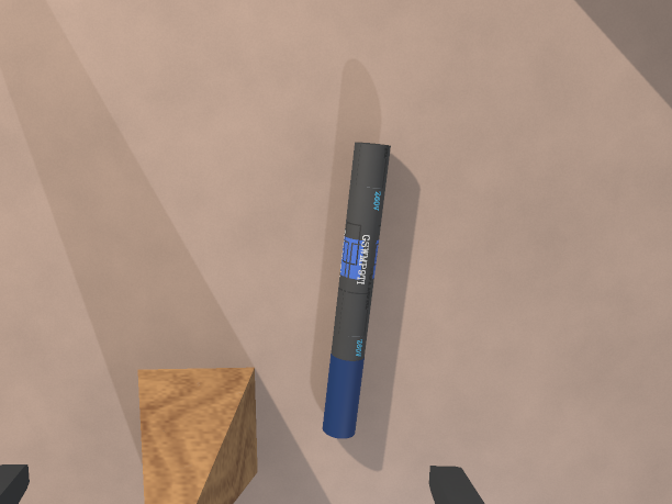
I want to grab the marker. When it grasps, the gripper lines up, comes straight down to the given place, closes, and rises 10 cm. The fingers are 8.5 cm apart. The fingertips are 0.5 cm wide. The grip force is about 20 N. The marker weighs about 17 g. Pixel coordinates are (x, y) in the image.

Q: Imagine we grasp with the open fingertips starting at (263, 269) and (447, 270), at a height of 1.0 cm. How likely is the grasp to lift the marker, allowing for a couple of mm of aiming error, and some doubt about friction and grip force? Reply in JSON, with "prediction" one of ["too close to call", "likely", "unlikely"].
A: {"prediction": "too close to call"}
